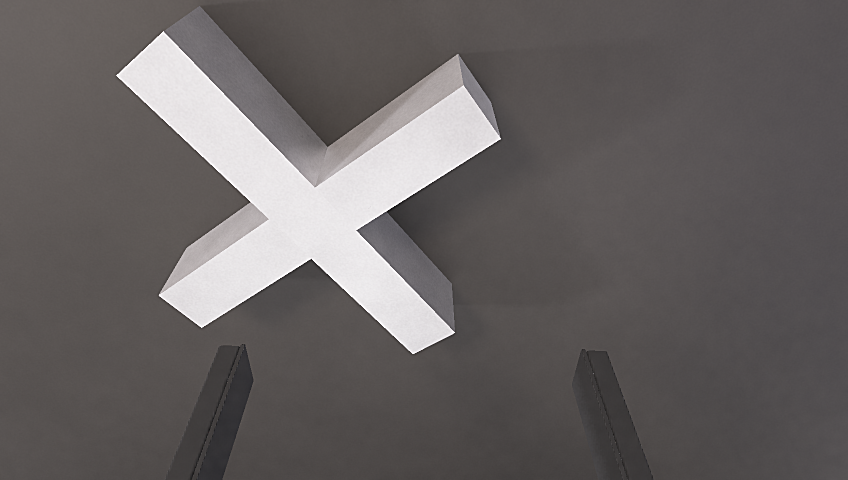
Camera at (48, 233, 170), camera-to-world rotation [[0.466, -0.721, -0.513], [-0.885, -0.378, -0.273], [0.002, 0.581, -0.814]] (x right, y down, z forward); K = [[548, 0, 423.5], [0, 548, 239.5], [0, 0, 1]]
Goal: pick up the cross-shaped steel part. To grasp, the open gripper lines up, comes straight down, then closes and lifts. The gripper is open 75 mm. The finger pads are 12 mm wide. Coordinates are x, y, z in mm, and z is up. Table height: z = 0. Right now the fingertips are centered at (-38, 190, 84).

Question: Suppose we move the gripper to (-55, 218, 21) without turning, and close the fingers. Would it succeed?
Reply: Yes

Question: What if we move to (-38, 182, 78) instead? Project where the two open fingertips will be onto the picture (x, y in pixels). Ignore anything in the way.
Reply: (287, 355) and (597, 359)

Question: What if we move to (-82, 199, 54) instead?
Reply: (203, 365) and (445, 368)
